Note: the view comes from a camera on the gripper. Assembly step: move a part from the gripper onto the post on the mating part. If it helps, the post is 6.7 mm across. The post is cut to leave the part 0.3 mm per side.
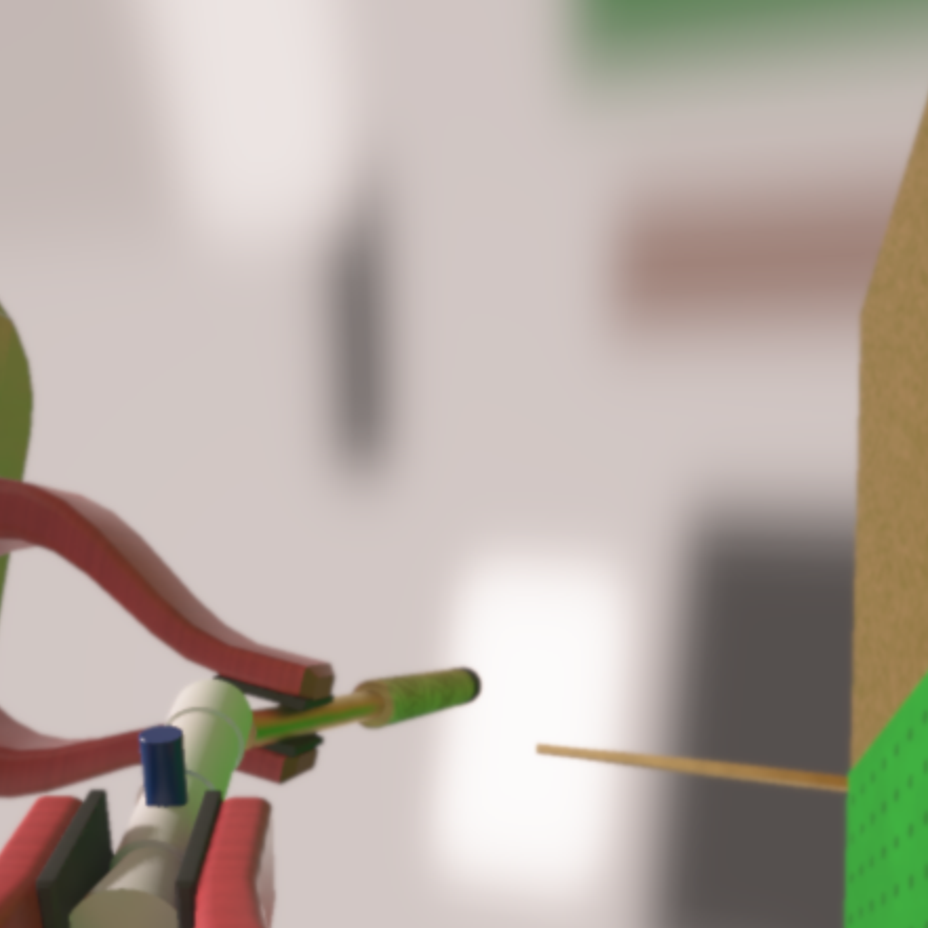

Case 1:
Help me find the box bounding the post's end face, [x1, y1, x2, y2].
[222, 711, 256, 751]
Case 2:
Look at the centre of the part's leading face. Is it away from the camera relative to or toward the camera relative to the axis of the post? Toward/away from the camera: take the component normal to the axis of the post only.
away
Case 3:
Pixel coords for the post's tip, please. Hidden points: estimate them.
(239, 731)
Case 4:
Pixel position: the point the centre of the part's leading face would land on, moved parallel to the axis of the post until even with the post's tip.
(224, 713)
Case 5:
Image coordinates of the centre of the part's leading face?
(213, 714)
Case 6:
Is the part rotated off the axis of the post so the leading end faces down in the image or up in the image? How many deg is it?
up, 23°
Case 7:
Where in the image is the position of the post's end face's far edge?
(222, 734)
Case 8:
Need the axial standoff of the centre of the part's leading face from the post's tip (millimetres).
3 mm
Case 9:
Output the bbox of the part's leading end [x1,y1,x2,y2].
[174, 679, 252, 749]
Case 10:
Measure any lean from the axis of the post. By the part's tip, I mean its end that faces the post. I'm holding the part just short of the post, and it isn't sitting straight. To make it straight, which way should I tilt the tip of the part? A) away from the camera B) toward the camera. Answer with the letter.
B
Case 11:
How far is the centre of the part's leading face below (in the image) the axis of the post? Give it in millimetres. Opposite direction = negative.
-4
